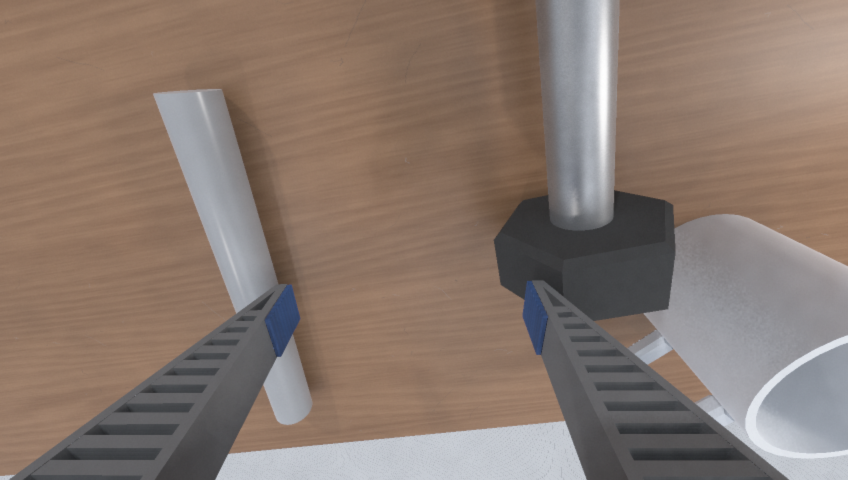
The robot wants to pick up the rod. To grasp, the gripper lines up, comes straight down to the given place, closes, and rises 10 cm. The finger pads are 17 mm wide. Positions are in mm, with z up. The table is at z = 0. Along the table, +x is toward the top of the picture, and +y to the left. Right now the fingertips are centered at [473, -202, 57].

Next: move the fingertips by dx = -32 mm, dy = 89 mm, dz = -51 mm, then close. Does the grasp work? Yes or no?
Yes

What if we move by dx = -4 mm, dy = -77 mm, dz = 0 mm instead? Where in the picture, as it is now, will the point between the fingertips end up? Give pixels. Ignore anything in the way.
[607, 310]

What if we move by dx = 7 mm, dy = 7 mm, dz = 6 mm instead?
[387, 294]

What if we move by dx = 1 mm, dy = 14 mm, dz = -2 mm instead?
[374, 293]

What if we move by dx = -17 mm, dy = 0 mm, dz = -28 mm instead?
[413, 293]

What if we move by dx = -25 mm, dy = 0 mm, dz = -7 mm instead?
[411, 335]

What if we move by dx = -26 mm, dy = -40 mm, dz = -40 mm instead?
[489, 292]
